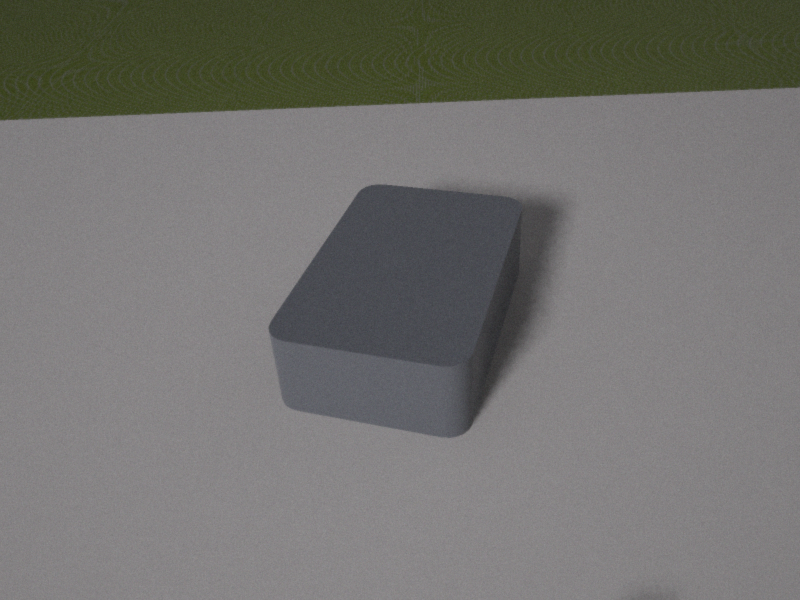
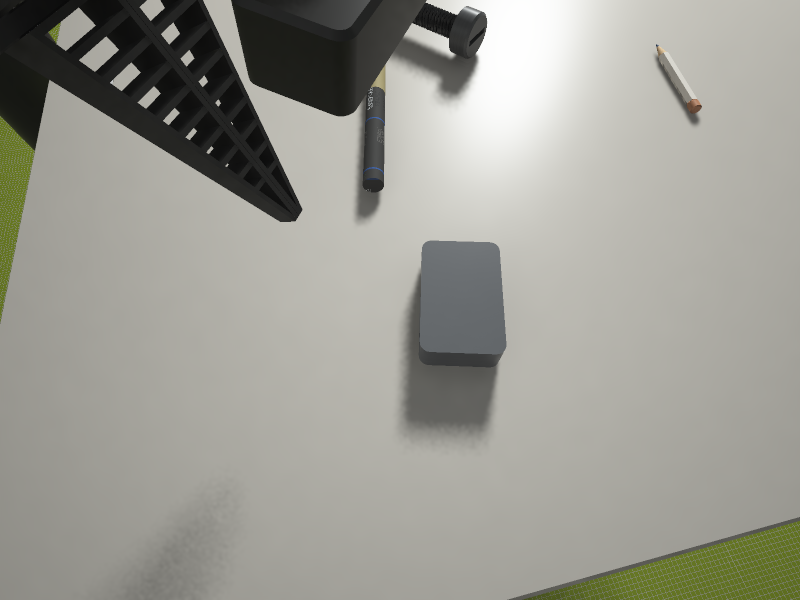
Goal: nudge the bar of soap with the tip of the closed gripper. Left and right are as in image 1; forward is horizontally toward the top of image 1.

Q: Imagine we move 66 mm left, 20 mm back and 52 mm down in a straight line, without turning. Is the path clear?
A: Yes
